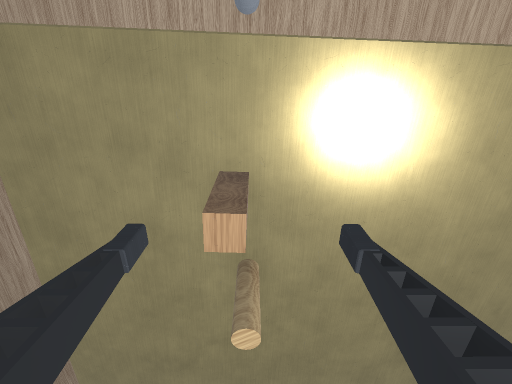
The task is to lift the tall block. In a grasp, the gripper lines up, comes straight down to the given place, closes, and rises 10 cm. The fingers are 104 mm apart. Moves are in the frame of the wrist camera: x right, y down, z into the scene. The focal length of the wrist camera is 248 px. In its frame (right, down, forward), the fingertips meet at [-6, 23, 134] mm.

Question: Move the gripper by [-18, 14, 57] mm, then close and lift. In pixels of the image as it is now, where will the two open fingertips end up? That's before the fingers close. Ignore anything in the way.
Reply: [156, 240] and [292, 240]

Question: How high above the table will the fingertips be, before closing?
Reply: 112 mm

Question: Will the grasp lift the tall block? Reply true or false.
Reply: false

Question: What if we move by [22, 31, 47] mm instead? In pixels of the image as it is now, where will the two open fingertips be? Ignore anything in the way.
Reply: [205, 265] and [347, 265]

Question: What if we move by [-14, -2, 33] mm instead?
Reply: [147, 223] and [302, 223]
